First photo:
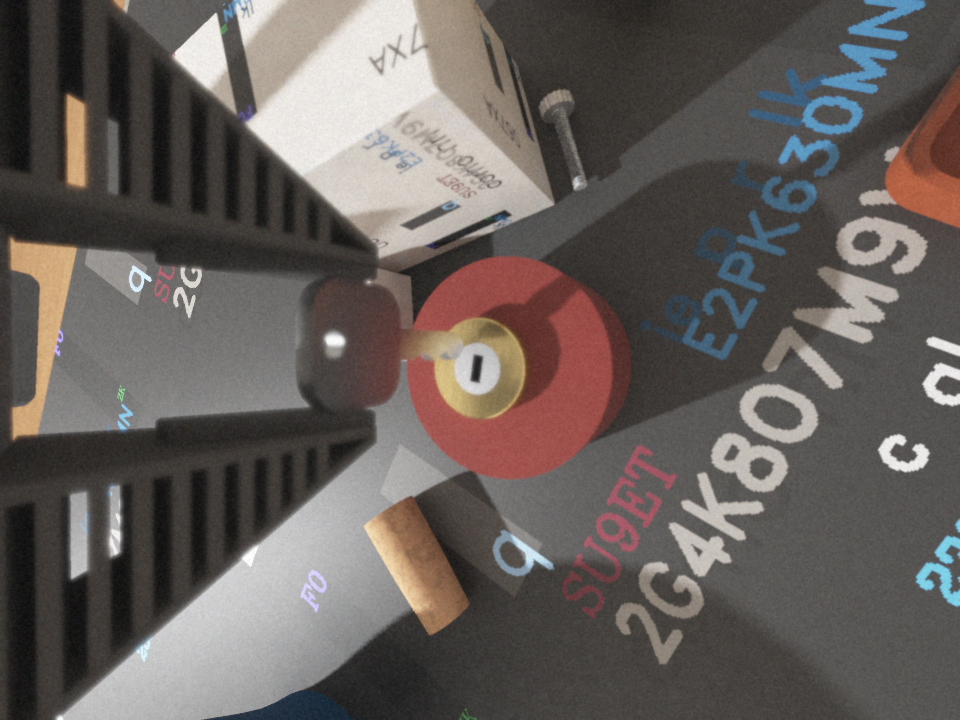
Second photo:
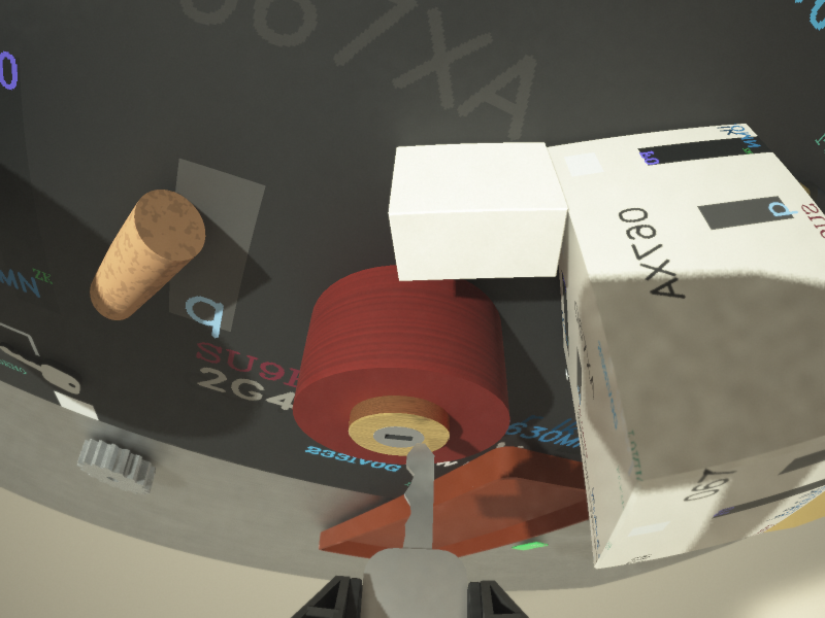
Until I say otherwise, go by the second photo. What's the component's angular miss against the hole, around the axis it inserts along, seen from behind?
8 degrees counterclockwise
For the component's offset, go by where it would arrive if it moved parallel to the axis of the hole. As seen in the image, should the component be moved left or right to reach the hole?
Left
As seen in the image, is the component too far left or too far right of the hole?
Too far right
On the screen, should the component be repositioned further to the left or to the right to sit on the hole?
It should be repositioned further to the left.
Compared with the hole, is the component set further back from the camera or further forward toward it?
Further forward
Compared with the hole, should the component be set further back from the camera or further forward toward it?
Further back
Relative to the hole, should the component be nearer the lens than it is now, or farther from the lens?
Farther
